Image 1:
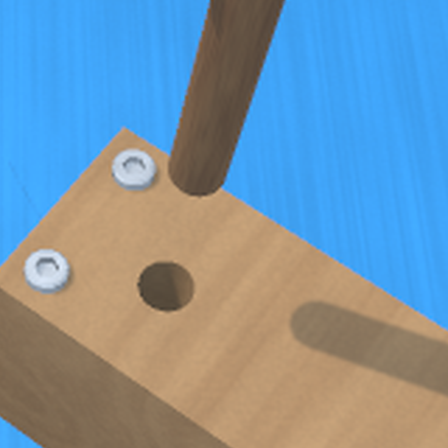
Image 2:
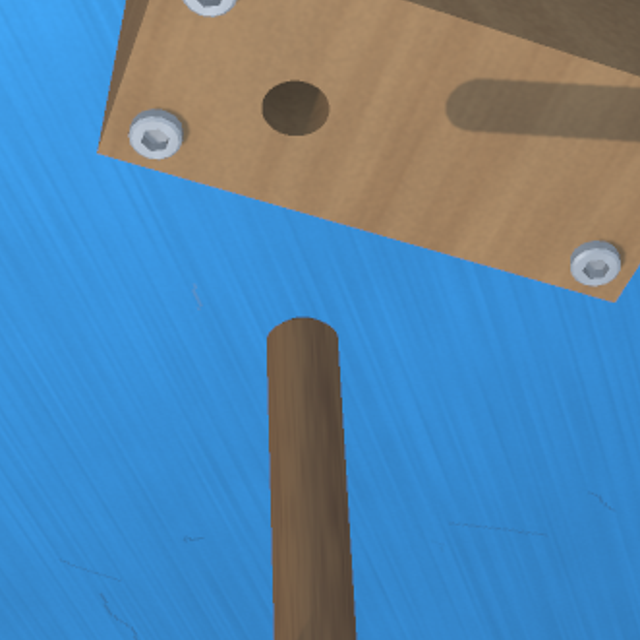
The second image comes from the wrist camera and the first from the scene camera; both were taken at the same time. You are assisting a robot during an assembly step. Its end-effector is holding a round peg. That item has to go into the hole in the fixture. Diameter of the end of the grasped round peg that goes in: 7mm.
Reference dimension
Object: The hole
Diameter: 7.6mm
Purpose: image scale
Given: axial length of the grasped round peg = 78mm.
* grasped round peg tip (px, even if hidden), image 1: (196, 172)
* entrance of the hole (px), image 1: (166, 286)
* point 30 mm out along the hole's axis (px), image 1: (188, 164)
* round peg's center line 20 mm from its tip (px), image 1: (218, 98)
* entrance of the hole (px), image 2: (295, 108)
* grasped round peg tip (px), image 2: (302, 333)
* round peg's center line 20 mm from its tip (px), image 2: (309, 510)
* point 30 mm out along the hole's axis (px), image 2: (288, 289)
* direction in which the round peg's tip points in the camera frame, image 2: [-0.05, -0.76, 0.65]
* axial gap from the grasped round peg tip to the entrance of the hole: 3.3 cm
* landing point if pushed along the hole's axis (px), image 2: (308, 129)
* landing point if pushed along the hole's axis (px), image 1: (171, 307)
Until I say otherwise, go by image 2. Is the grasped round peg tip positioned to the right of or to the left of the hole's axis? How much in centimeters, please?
0.2 cm right
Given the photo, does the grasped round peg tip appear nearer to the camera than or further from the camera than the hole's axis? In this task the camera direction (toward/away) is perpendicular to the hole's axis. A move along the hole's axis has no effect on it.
further
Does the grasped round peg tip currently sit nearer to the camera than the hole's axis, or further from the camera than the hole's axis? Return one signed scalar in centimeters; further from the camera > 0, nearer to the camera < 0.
+0.3
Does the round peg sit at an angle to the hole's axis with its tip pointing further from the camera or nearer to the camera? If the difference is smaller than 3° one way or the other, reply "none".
nearer
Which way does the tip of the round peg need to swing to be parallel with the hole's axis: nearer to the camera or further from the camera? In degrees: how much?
8° further
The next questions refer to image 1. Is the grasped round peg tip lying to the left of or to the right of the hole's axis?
right
